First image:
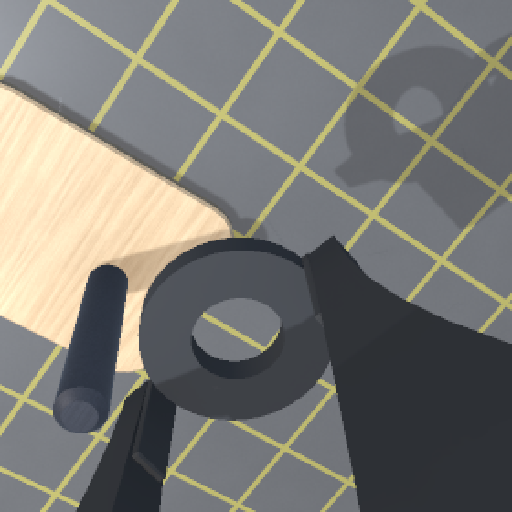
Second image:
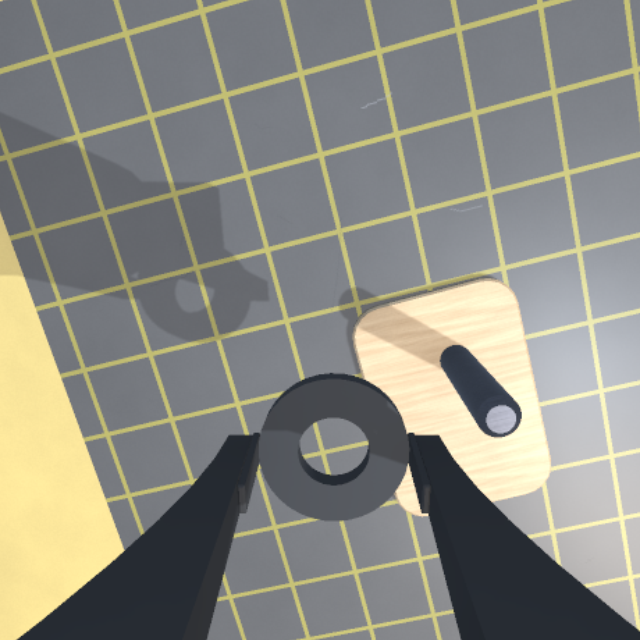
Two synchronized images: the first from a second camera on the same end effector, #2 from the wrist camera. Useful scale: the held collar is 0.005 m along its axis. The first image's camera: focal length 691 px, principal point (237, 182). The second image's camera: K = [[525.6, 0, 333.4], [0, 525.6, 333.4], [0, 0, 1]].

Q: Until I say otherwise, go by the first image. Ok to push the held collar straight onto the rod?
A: No. Shift the held collar 28.1 mm left and 31.0 mm to the far side. Then slide it straight on.
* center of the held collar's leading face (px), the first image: (236, 322)
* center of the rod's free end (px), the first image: (79, 416)
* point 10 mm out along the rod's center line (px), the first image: (72, 450)
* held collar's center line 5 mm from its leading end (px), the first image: (238, 338)
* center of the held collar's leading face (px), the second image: (334, 442)
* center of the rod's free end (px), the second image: (501, 419)
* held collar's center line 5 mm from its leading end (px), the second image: (333, 451)
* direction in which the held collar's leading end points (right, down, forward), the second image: [0.01, -0.18, 0.98]
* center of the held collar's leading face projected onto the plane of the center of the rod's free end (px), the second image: (335, 421)
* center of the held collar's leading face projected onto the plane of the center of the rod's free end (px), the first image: (230, 287)

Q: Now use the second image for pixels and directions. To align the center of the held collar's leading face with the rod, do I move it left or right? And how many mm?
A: right, 39.8 mm

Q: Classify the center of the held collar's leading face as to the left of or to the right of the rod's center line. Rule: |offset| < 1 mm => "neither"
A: left
